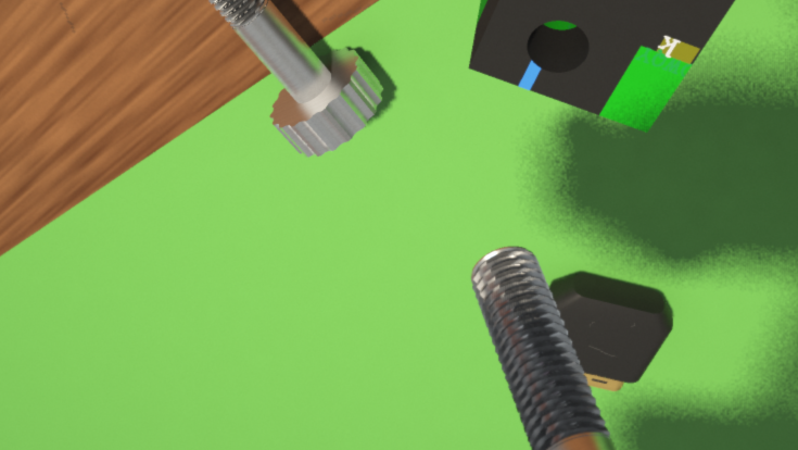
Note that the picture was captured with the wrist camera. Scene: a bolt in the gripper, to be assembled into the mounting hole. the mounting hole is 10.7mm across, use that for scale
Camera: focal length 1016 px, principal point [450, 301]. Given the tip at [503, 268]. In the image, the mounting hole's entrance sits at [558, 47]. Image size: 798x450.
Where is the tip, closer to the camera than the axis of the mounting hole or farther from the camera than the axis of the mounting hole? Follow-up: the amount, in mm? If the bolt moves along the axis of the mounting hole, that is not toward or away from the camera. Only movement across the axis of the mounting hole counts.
0 mm
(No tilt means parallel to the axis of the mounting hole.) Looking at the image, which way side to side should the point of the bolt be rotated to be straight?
Right
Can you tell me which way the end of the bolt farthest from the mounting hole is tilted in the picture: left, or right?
Right
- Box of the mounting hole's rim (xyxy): [527, 20, 589, 72]
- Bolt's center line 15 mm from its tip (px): [535, 351]
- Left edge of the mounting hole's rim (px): [527, 44]
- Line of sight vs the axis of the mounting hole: 36 degrees
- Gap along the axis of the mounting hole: 51 mm
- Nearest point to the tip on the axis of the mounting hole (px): [538, 270]
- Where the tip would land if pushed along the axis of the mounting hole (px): [529, 47]
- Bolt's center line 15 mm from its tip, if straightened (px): [493, 353]
